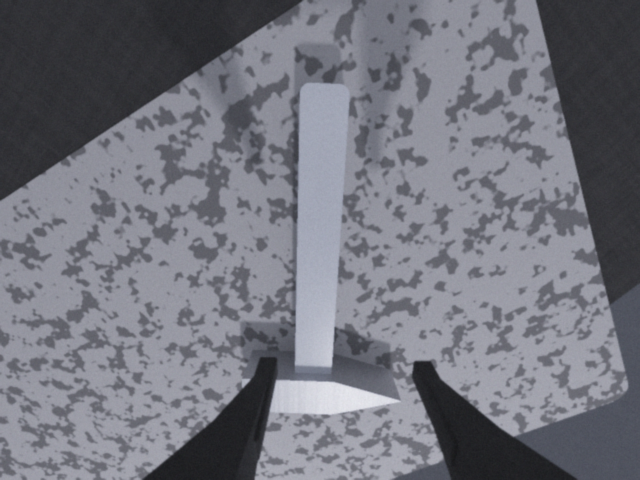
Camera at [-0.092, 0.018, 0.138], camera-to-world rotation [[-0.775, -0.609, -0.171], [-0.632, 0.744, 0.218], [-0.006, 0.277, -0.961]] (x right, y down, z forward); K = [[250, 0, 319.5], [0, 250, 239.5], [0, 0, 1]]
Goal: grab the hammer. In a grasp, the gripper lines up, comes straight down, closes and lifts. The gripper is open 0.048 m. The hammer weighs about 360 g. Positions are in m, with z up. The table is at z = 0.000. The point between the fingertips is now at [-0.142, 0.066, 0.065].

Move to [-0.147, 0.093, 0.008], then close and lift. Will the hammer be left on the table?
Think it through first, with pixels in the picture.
Open fingertips: [273, 327] and [352, 329]
Their height above the table: 0.008 m
Way in: clear.
The fingers overlap it by 0.010 m from their tips.
Width at the pads: 0.020 m
Once gripped, the pads press on it head-on.
Weight: about 360 g
Center of mass: [308, 369], 0.027 m horizontally from the middle of where it's gripped
The pads can hold that.
Answer: No
